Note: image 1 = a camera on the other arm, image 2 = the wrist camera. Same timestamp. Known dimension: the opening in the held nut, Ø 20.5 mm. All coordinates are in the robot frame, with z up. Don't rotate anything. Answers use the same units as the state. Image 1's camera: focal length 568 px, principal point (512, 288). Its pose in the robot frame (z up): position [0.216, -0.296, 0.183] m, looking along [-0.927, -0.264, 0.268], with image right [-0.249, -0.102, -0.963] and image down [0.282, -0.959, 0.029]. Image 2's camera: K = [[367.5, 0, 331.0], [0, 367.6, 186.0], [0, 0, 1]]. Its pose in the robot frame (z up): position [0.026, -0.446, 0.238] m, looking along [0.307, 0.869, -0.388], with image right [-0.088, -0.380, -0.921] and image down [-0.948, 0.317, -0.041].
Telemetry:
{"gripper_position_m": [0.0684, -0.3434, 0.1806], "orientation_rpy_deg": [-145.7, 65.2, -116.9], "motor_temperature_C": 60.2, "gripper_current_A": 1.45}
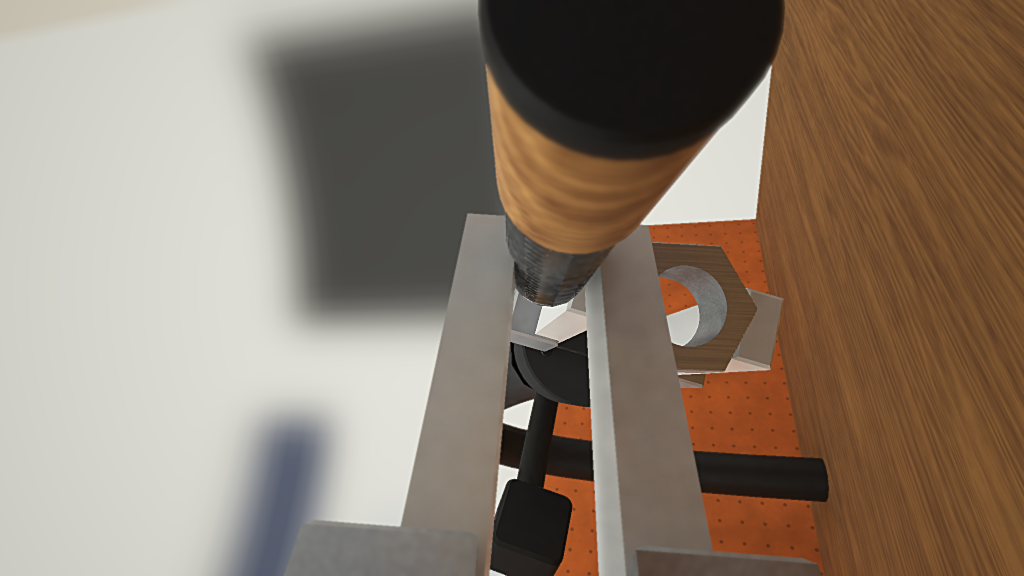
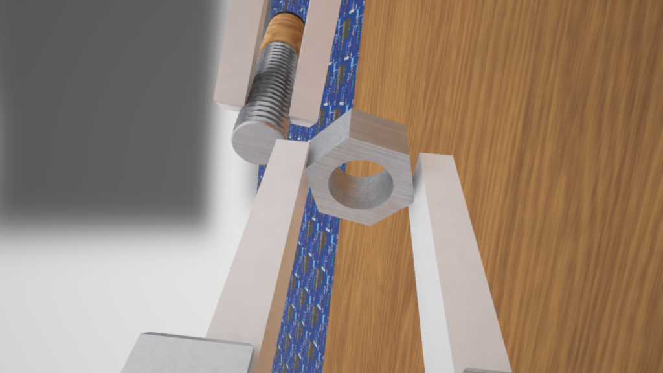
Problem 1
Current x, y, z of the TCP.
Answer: [0.0684, -0.3434, 0.1806]
